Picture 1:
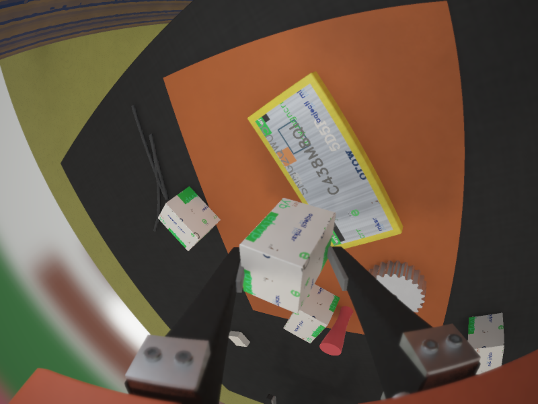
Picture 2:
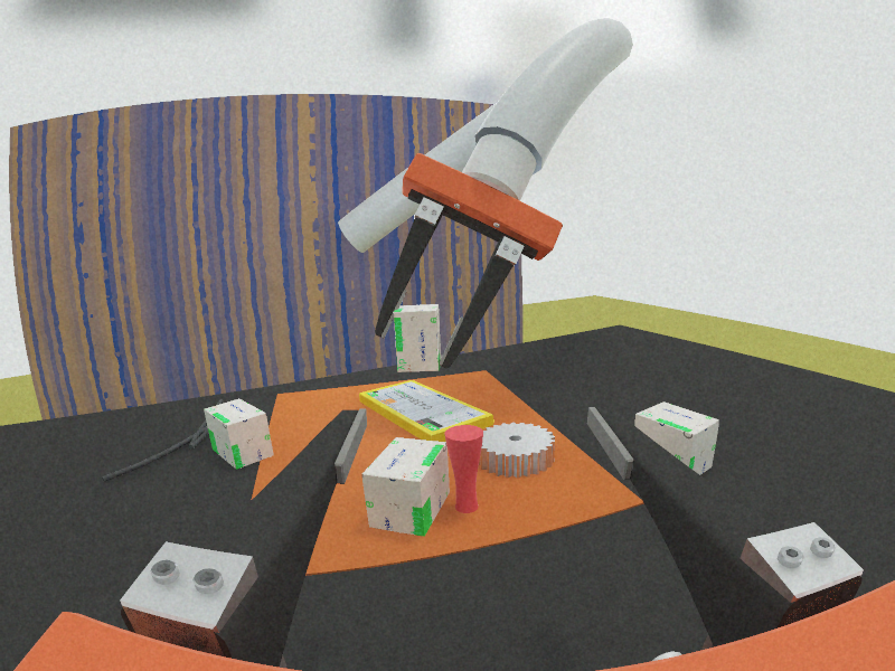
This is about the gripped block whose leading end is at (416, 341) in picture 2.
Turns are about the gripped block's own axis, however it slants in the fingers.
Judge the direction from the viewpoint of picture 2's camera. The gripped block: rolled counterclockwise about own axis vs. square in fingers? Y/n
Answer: Yes

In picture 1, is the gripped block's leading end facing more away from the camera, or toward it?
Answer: Away
